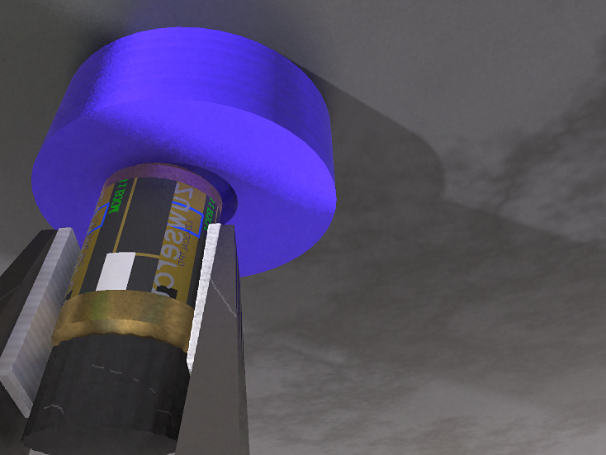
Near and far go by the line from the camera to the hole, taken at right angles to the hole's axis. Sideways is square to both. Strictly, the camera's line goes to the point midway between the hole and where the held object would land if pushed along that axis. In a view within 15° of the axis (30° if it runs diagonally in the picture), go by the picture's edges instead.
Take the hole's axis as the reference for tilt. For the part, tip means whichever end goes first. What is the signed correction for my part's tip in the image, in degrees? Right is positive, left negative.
-2°
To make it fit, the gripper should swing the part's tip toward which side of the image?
Left
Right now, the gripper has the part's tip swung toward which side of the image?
Right
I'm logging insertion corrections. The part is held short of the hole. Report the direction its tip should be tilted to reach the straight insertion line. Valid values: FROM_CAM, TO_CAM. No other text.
FROM_CAM
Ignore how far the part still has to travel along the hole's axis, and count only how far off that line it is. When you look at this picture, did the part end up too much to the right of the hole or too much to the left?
left
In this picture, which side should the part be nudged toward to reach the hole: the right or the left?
It should be nudged toward the right.
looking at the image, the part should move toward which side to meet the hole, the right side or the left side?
the right side
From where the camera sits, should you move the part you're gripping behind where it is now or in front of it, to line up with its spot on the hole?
Behind
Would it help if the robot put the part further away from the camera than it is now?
Yes
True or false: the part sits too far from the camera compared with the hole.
False
